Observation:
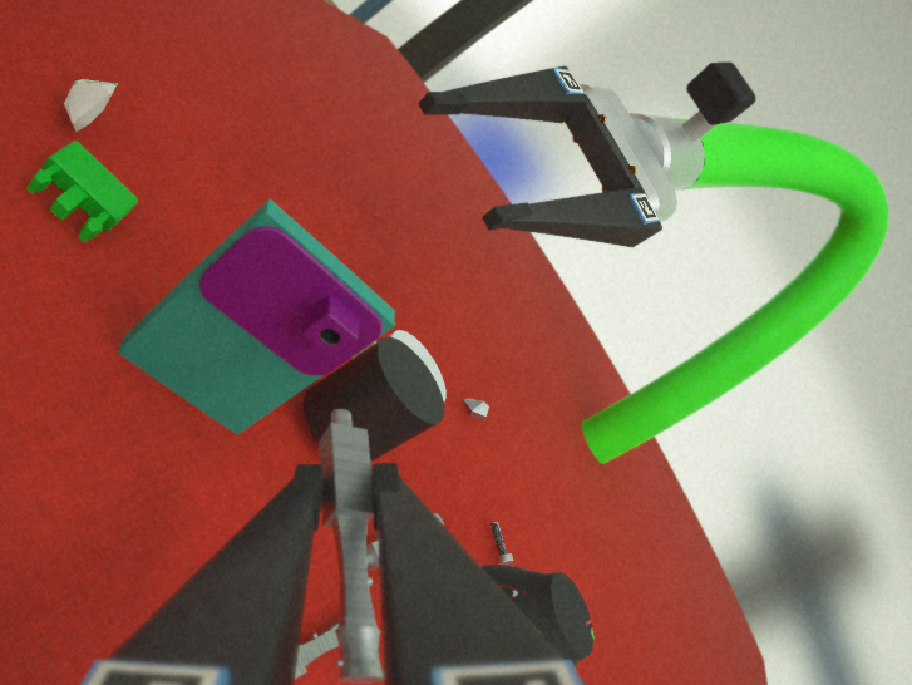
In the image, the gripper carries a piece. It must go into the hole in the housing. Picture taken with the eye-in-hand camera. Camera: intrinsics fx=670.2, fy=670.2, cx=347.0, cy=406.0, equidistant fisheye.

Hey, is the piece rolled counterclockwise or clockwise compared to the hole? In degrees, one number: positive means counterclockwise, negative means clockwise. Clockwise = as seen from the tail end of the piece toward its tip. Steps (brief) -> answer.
Across its tip, its midline runs from (331, 411) to (350, 415)
Matched to the hole, that would run from (333, 409) to (347, 417)
So it's rolled about 24° counterclockwise
=> 24

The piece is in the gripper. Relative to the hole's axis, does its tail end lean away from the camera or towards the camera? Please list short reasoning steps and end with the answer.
If it were straight, the piece would be seen about 46° from end-on
It's seen about 52° from end-on
Its tail end leans 52 - 46 = 6° away from the camera, so its tip points towards the camera
=> Away

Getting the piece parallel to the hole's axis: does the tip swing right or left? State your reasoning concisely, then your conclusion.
Tip at (340, 413)
50 mm back along its center line: (353, 576)
If it were straight, that would be at (333, 566)
The difference has a component of 21.3 px right
At about 4.21 px/mm, that's 21.3 / 4.21 = 5.1 mm
Its tail end leans asin(5.1 / 50) = 6° that way, so its tip points left
=> Right

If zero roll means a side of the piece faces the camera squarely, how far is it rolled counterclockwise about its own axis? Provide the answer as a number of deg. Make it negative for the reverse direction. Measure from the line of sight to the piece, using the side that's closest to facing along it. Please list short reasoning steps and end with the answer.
Across its tip, its midline runs from (331, 411) to (350, 415)
Square to the camera, that would run from (330, 414) to (351, 412)
So it's rolled about 25° clockwise
=> -25

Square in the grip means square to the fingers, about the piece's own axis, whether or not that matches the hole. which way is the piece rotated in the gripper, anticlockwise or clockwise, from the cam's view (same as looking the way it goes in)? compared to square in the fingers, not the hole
clockwise

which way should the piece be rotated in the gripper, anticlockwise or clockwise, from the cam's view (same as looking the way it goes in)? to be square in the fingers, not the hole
anticlockwise

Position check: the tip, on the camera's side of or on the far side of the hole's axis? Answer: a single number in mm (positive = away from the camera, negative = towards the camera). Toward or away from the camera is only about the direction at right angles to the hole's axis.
4.2

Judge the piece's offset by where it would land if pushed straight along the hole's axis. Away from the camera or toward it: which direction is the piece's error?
Away from the camera.
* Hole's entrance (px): (330, 336)
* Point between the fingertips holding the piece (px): (347, 480)
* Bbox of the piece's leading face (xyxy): [331, 408, 350, 418]
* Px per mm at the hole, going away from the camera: 2.5
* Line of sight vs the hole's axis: 39°
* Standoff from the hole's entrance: 28.6 mm
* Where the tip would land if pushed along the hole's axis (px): (344, 348)
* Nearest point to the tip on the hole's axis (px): (325, 402)
